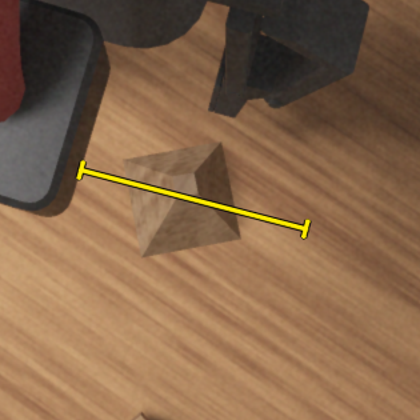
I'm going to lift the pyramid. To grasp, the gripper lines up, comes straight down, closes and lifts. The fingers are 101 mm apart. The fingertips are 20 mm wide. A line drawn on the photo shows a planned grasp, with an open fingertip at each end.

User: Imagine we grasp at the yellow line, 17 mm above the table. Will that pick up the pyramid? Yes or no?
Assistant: No
